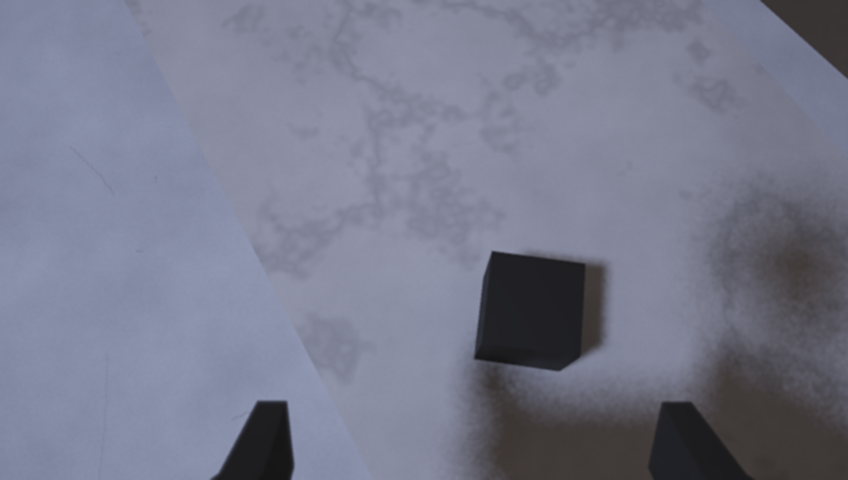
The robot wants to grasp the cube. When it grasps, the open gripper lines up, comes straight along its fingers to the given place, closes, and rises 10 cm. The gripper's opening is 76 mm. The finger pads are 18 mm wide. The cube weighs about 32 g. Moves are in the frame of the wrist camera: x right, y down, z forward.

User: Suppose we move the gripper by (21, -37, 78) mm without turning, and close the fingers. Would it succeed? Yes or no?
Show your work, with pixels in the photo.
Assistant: Open fingertips: (405, 250) and (631, 250)
Their height above the table: 42 mm
Way in: clear.
Between the pads: nothing. They close 4 mm short of it.
Answer: No

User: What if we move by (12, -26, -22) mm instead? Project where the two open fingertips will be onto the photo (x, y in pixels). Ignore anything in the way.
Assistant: (335, 322) and (772, 324)

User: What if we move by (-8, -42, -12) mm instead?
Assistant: (238, 234) and (637, 236)
